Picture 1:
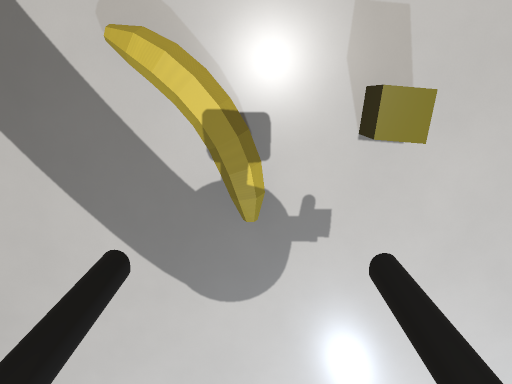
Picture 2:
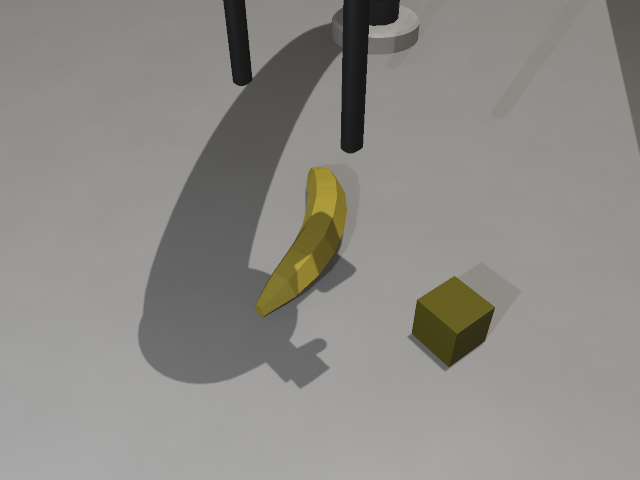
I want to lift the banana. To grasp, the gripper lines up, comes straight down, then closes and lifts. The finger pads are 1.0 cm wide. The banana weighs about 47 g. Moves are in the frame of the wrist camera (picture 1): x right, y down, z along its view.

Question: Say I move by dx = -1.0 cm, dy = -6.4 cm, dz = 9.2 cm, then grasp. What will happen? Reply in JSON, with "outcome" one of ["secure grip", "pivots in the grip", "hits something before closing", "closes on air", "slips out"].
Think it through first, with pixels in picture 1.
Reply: Open fingertips: (173, 115) and (295, 116)
Their height above the table: 1.3 cm
Way in: clear.
The fingers overlap it by 1.0 cm from their tips.
They meet a corner or a slope.
That's too steep for friction to hold.
Answer: {"outcome": "slips out"}

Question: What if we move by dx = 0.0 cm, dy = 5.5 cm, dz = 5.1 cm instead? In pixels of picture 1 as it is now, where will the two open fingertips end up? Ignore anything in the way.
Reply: (174, 363) and (329, 365)
